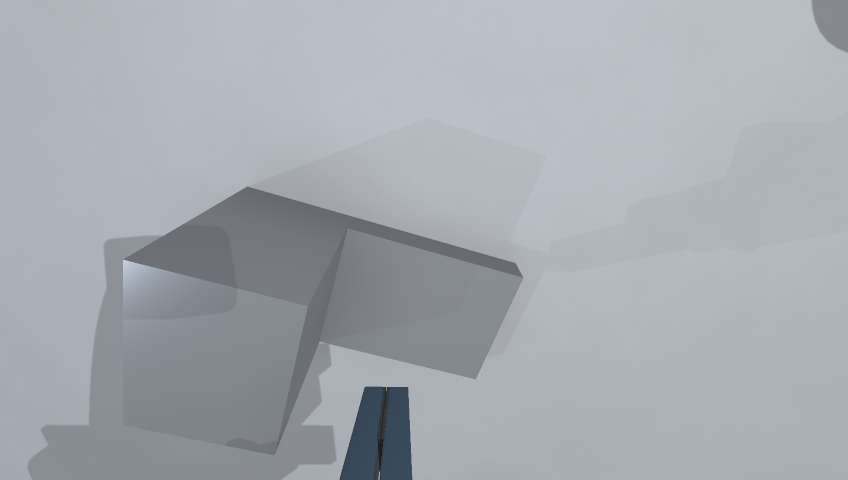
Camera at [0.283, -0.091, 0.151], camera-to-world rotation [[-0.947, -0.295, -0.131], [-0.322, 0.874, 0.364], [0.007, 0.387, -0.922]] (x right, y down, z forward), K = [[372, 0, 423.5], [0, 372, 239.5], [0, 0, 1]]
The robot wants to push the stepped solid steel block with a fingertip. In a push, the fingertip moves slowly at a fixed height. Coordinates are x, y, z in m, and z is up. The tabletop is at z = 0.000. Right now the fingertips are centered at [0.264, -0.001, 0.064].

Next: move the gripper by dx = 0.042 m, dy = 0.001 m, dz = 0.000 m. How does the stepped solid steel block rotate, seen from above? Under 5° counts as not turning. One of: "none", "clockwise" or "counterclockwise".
none

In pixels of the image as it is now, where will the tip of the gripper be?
[250, 372]
